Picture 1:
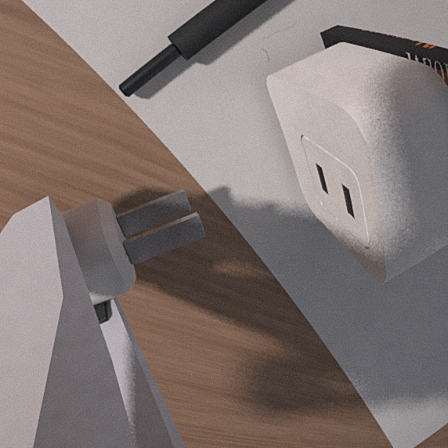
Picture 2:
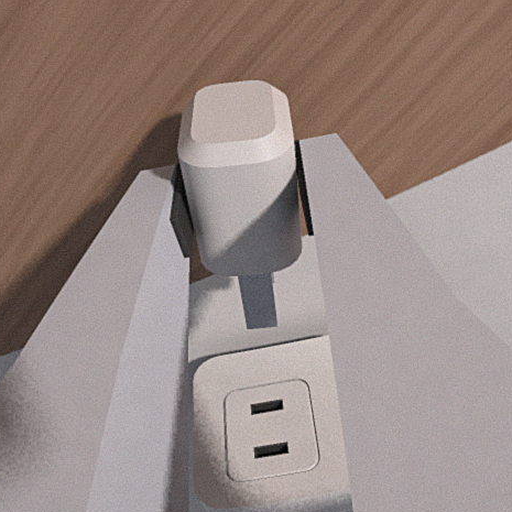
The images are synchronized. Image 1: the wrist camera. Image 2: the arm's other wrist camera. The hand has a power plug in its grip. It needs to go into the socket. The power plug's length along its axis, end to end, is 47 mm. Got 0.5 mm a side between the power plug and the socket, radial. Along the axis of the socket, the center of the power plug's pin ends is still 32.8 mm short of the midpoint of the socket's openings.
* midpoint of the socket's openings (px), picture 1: (334, 189)
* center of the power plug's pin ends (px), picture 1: (194, 211)
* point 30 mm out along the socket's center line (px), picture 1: (224, 245)
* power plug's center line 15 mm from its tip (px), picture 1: (137, 233)
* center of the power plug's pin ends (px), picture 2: (261, 303)
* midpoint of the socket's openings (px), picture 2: (268, 428)
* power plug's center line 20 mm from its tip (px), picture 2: (251, 234)
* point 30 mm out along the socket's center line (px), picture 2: (240, 353)
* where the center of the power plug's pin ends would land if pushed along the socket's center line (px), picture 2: (287, 390)
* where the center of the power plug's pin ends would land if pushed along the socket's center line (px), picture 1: (309, 154)

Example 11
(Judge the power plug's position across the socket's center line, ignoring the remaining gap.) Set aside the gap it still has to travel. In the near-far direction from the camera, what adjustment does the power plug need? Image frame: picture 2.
Move it nearer the camera.

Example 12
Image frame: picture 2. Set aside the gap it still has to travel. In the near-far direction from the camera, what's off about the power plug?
It's too far from the camera.

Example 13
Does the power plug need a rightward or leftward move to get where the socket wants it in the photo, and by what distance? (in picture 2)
Leftward, 7.3 mm

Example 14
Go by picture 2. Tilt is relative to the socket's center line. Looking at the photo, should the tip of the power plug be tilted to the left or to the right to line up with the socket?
To the right.

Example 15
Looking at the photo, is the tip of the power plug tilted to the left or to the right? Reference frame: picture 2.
To the left.

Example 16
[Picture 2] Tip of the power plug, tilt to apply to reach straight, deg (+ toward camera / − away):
2°

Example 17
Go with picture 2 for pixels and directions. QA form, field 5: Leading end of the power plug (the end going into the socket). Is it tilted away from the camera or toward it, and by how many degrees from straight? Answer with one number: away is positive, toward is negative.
2°

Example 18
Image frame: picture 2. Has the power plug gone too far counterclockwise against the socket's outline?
No

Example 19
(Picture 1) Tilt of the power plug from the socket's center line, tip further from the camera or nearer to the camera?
further

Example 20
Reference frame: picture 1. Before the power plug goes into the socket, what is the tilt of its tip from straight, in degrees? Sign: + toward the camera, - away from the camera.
-4°
